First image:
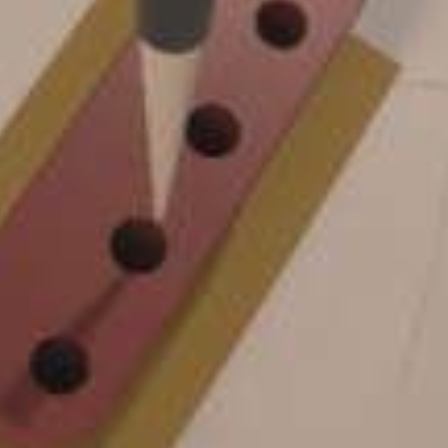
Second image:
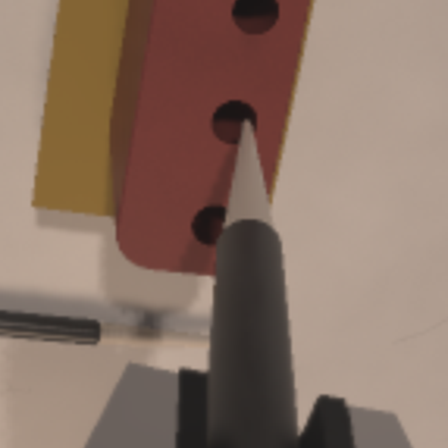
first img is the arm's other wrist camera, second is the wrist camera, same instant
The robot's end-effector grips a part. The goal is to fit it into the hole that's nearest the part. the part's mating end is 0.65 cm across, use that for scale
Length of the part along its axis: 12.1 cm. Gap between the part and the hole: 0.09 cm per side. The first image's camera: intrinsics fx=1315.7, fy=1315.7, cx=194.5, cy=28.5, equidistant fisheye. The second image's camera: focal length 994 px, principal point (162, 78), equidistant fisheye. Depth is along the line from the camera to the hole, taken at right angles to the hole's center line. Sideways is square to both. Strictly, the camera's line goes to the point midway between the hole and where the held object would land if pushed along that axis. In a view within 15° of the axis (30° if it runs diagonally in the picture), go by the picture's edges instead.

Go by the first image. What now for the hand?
Tilt the part's rear end 6° to the right and 7° toward the bottom of the picture, pivoting on its tip. Move the part 1.8 mm to the left and 2.4 mm toward the bottom of the picture. Then guide it straight in.
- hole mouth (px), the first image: (138, 245)
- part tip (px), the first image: (159, 215)
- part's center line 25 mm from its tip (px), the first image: (165, 142)
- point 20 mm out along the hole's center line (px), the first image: (157, 215)
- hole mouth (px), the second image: (234, 122)
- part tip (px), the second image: (247, 124)
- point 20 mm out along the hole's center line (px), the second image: (252, 164)
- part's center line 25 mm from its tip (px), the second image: (248, 169)
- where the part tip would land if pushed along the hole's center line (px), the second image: (239, 106)
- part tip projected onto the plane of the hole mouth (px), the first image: (151, 229)
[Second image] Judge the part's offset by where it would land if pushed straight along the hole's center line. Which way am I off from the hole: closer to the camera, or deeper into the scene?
Closer to the camera.
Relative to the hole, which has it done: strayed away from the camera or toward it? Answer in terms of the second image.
toward
